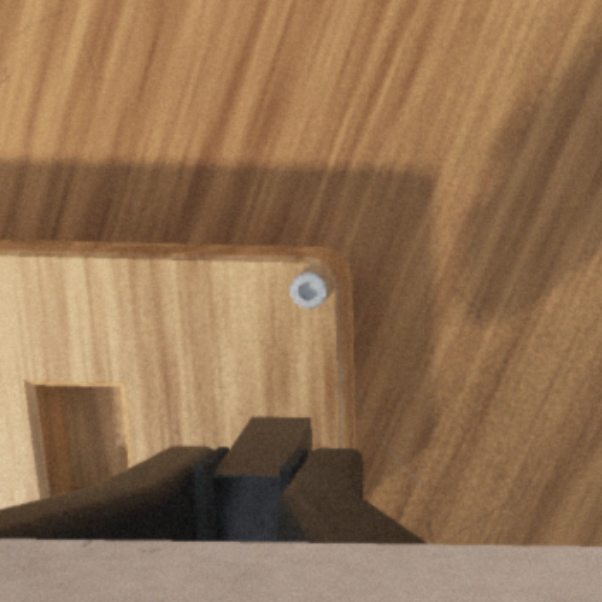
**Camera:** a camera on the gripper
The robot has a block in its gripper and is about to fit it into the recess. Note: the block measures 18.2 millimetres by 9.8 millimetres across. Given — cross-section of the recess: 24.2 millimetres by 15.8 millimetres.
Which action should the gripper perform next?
Shift the block 41.2 mm to the left and 2.5 mm toward the bottom of the picture. Then slide it straight in.
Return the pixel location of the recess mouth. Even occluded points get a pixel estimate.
(82, 450)
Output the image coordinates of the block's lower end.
(284, 468)
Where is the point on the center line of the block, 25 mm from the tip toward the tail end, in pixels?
(254, 528)
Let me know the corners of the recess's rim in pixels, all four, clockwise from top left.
(31, 386), (118, 388), (130, 512), (48, 509)
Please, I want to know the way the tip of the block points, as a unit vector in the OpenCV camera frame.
[0.01, -0.37, 0.93]
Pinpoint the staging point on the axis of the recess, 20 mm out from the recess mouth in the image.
(36, 487)
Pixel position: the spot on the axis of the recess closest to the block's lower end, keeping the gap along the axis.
(45, 480)
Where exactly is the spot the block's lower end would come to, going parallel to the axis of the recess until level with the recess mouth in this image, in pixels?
(301, 439)
